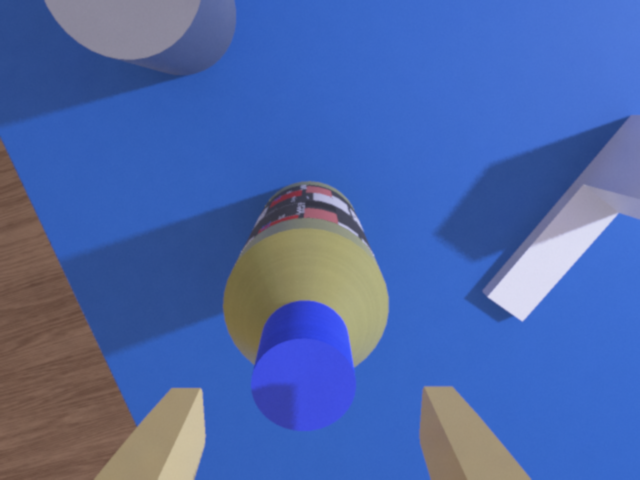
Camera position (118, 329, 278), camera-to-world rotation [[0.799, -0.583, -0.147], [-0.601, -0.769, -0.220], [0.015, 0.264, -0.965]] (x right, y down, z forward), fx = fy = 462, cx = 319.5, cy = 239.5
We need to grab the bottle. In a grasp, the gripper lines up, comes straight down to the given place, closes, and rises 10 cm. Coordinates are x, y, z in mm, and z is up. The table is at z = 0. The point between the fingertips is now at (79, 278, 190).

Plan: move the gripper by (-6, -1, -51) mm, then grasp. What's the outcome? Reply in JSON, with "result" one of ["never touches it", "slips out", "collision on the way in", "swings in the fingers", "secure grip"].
{"result": "secure grip"}

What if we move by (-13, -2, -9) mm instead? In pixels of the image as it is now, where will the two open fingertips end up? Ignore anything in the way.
(177, 424) and (373, 423)

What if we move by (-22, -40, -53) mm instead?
(264, 428) and (398, 428)

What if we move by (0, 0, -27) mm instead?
(225, 352) and (399, 352)

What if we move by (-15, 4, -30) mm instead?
(179, 364) and (347, 363)
